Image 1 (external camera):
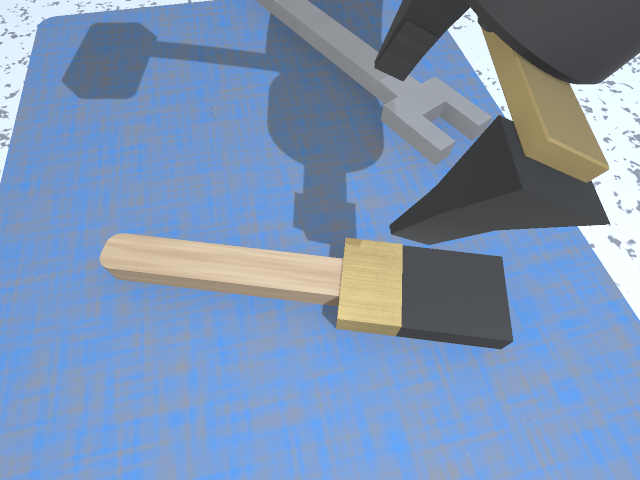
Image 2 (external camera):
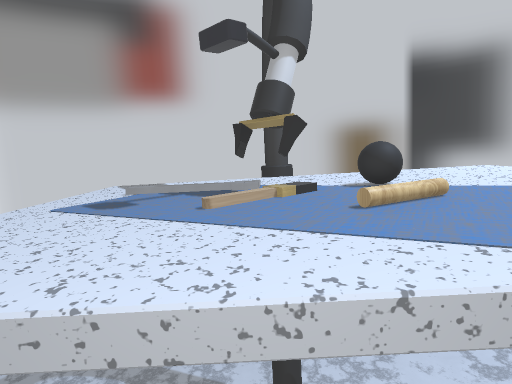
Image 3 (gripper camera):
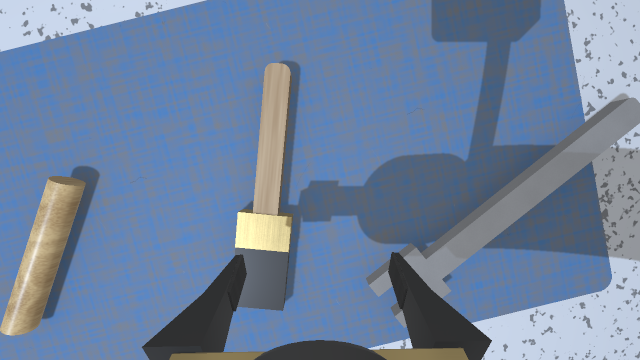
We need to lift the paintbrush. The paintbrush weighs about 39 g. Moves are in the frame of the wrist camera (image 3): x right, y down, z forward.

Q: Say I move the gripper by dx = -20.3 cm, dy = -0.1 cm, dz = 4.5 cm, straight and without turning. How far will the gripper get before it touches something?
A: About 15.4 cm

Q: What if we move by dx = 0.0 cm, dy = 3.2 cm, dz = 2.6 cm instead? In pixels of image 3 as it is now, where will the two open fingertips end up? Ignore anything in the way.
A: (256, 300) and (378, 298)

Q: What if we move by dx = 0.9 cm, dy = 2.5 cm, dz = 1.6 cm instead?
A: (267, 295) and (397, 293)
